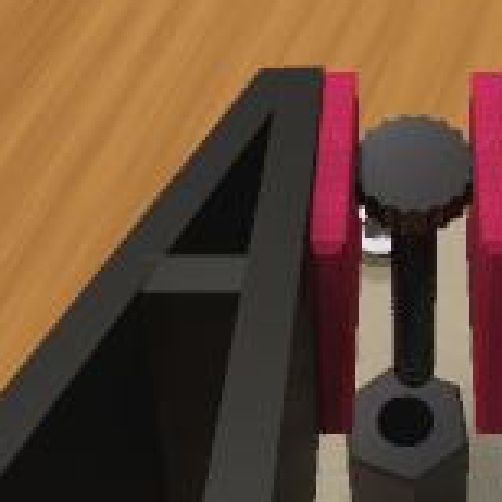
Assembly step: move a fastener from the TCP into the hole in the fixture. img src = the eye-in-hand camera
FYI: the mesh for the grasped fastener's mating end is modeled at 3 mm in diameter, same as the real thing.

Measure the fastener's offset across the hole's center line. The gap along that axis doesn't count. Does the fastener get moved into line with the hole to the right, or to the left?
left
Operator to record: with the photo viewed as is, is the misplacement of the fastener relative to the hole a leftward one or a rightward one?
Rightward
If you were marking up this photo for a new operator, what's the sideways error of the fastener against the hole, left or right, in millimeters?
Right, 1 mm
